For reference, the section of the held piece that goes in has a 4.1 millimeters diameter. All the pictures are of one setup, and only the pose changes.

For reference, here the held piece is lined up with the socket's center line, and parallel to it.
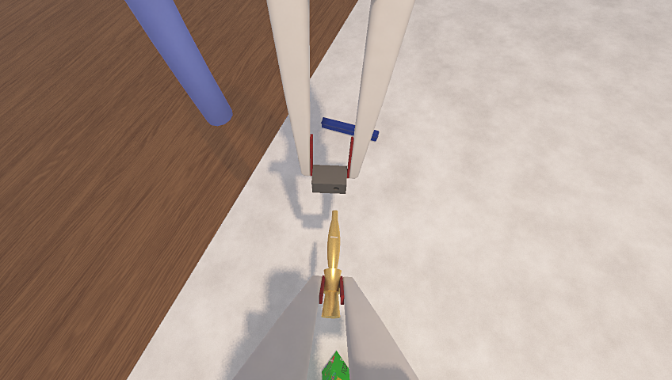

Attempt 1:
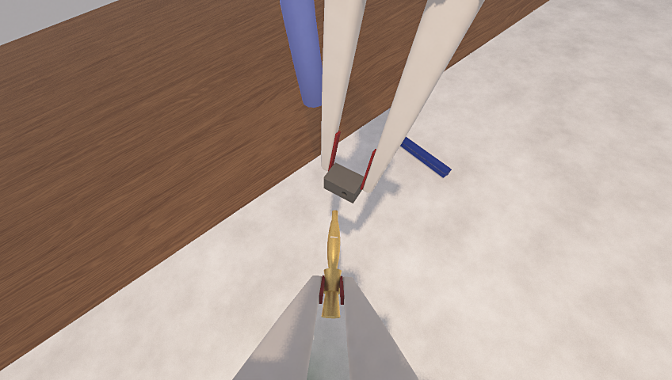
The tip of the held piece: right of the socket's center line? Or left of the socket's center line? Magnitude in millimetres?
2 mm right
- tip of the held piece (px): [335, 211]

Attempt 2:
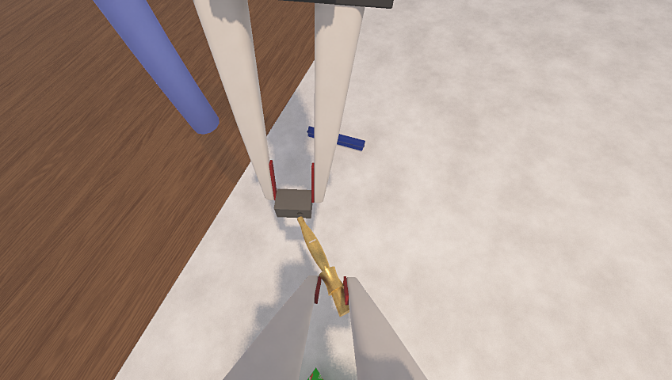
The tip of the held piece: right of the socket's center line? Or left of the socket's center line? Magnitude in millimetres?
0 mm
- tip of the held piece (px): [299, 218]
